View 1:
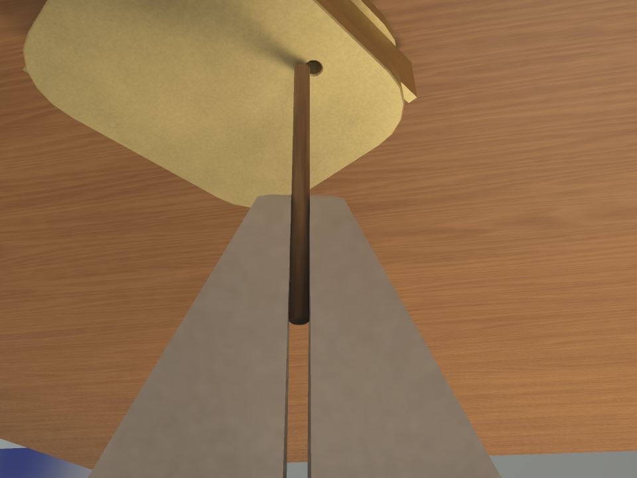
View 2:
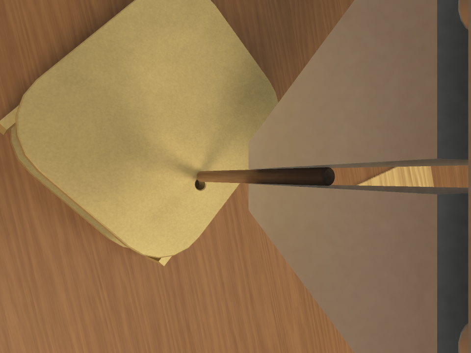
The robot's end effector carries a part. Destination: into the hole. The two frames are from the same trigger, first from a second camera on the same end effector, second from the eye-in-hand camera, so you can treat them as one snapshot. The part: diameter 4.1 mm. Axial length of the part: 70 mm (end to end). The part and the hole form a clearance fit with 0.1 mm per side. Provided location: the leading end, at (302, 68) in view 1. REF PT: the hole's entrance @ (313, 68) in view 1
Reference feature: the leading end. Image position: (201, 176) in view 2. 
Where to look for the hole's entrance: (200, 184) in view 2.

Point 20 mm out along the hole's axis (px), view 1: (312, 121)
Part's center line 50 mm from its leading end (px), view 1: (300, 235)
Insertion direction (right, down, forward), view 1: [0.00, -0.83, 0.56]
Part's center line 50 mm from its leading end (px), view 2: (277, 176)
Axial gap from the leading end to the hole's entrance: 0.3 mm
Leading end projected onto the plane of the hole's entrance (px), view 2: (200, 176)
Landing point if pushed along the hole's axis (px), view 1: (302, 67)
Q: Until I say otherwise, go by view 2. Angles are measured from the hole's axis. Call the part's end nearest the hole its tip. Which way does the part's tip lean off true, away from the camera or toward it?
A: Away
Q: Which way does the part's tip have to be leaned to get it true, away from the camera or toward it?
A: Toward
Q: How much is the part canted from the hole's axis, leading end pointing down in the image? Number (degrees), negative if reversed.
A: -1
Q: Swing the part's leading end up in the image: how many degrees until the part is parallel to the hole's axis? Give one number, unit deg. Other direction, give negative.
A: -1
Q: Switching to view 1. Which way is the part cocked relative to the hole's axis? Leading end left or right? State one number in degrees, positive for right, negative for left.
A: -1
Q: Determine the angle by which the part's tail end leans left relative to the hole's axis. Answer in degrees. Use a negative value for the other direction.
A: -1
